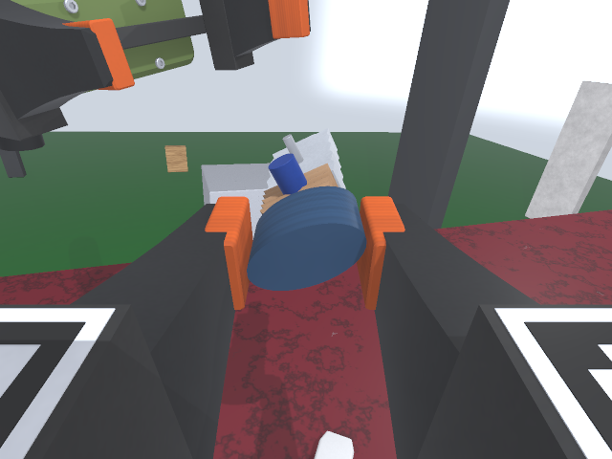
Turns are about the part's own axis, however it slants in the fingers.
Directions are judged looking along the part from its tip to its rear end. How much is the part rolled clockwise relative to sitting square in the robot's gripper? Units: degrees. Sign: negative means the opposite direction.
25
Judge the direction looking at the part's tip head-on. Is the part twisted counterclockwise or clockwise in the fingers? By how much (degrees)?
25 degrees clockwise
